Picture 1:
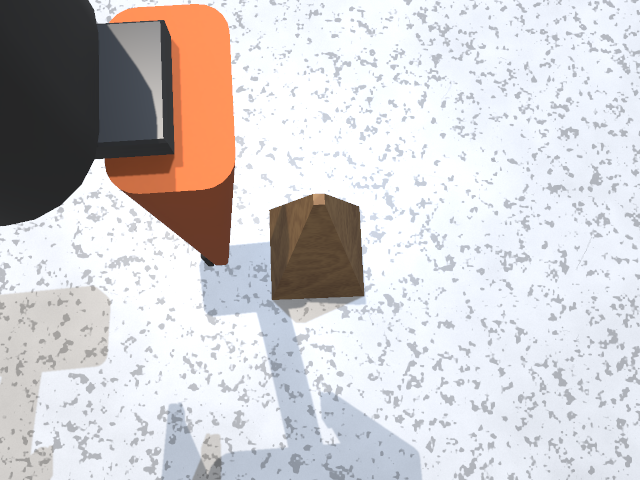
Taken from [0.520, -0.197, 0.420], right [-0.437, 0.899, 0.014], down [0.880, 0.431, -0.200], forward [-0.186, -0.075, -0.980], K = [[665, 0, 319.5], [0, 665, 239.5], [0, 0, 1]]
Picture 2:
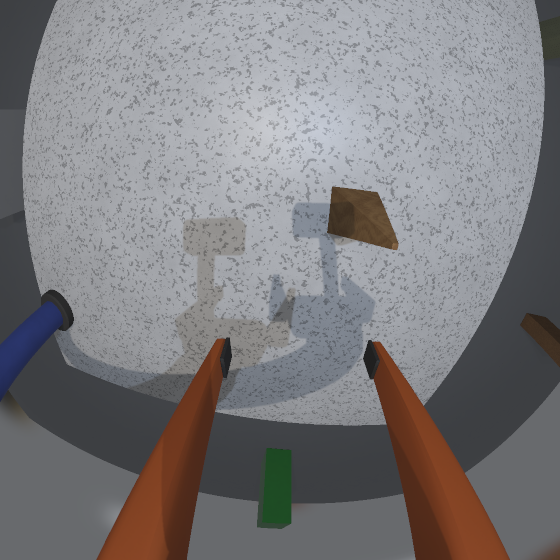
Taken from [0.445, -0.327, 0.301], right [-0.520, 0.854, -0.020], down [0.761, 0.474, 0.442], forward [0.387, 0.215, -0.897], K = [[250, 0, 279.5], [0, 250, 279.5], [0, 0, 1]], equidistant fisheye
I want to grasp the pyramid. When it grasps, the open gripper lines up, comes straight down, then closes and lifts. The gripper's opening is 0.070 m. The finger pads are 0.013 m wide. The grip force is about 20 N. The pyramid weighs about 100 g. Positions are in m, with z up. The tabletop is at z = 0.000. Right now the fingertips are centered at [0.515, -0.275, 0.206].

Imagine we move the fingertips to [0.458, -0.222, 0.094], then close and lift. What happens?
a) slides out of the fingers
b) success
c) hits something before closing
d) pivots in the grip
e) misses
b
